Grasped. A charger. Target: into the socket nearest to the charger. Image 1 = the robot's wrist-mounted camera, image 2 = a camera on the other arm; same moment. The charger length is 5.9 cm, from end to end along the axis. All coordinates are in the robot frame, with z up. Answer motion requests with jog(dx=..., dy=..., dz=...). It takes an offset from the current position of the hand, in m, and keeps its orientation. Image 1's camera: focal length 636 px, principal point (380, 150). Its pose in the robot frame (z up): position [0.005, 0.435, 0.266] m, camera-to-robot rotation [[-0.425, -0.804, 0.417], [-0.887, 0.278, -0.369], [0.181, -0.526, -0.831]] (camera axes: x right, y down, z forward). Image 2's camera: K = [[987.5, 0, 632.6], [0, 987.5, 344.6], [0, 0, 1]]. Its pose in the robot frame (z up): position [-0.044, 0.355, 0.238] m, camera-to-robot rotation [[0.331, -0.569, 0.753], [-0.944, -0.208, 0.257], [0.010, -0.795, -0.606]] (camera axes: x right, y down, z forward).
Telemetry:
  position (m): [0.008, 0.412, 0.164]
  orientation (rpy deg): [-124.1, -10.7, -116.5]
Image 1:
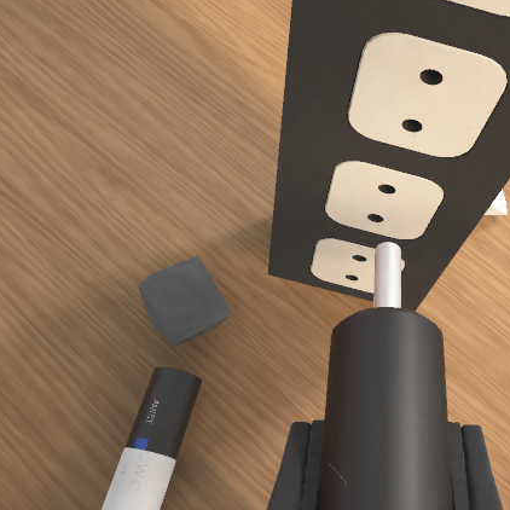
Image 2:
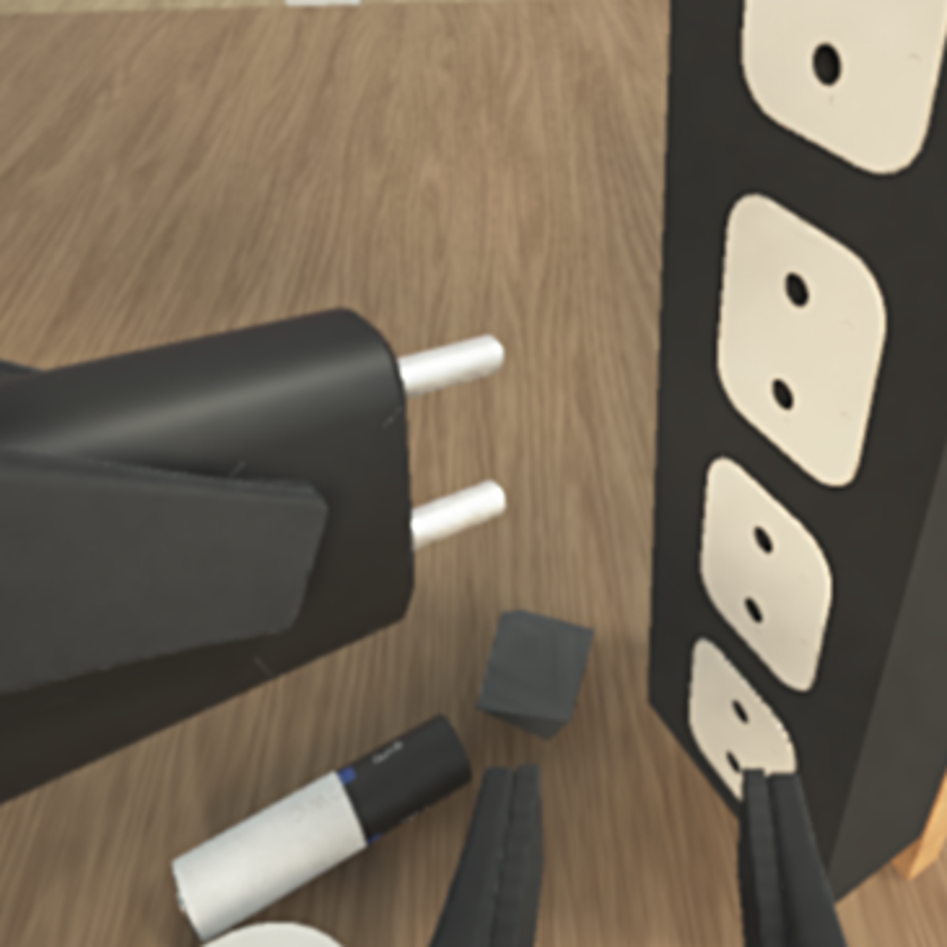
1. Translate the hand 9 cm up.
jog(dx=0.000, dy=0.000, dz=0.090)

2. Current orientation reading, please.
[-124.1, -10.7, -116.5]

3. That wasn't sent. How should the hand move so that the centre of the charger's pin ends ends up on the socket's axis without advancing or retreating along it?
jog(dx=0.000, dy=0.000, dz=-0.007)
